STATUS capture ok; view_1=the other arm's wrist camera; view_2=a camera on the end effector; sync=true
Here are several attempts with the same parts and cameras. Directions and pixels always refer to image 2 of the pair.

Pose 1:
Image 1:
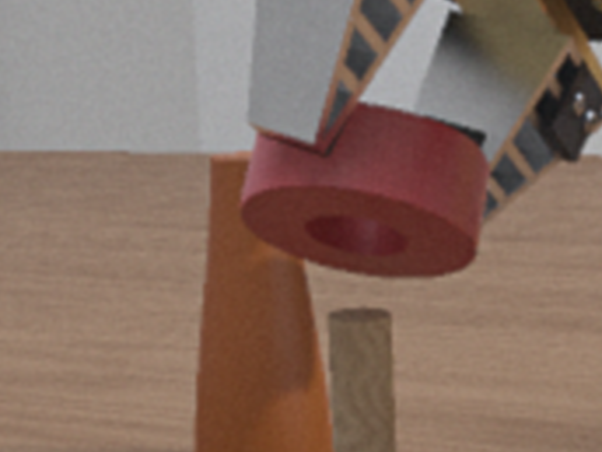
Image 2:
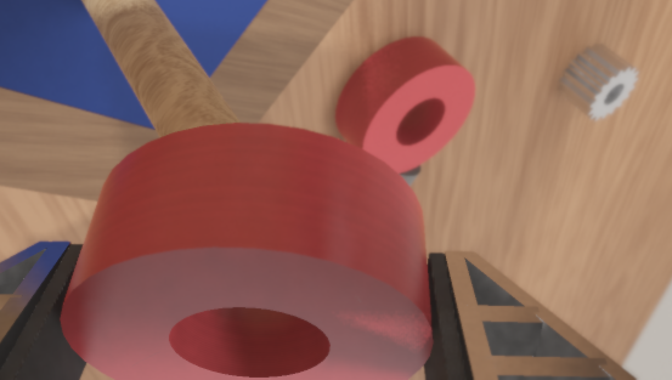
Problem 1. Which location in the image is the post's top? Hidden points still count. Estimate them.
(218, 159)
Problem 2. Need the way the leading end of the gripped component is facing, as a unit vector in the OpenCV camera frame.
[0.01, -0.71, 0.71]

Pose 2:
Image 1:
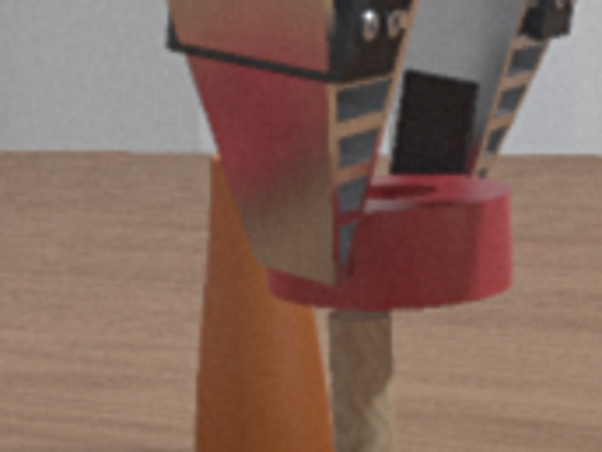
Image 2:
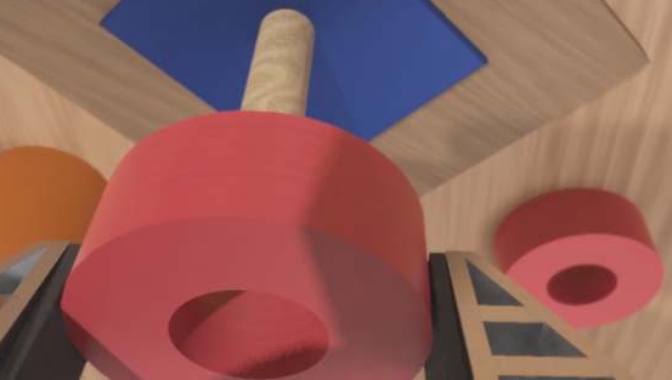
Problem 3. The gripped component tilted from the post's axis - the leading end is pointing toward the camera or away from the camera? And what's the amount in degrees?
0°
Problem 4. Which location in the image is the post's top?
(252, 224)
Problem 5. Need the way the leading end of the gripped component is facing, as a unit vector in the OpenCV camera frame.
[0.02, -0.62, 0.78]

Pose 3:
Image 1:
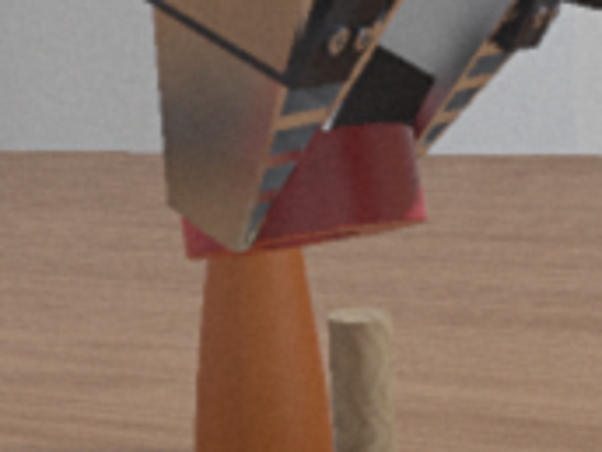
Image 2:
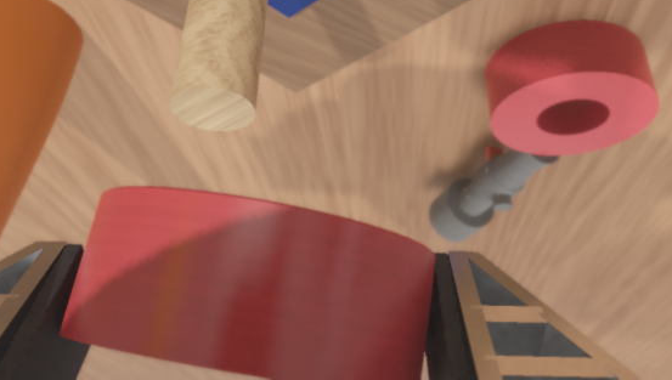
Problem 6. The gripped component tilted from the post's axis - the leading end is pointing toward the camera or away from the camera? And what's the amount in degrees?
14° toward
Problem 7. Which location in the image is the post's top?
(212, 110)
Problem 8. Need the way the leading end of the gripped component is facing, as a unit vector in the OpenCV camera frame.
[0.16, -0.92, 0.35]

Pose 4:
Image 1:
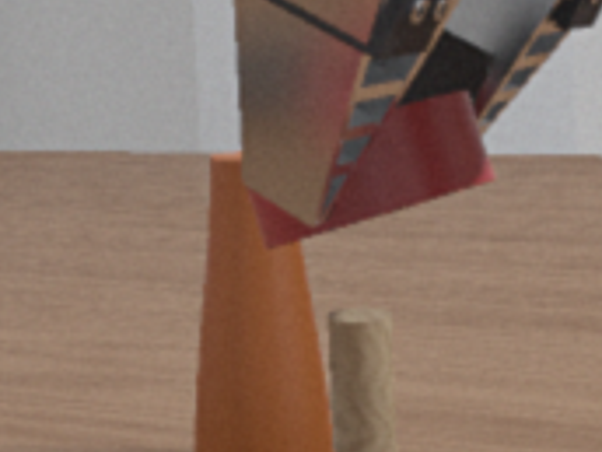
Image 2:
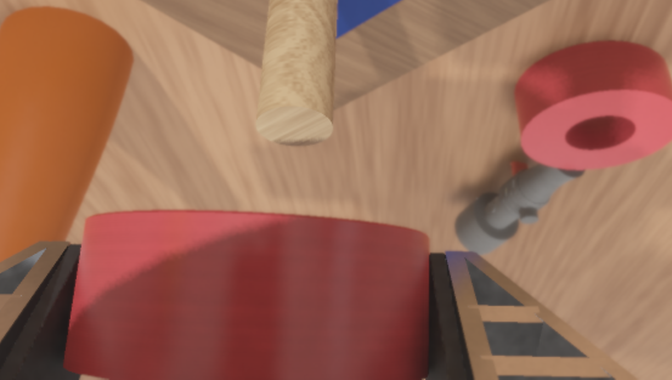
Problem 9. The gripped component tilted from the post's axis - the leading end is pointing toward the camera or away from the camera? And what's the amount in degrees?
18° toward
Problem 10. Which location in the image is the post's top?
(294, 127)
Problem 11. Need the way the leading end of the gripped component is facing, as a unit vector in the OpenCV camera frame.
[0.04, -0.96, 0.29]
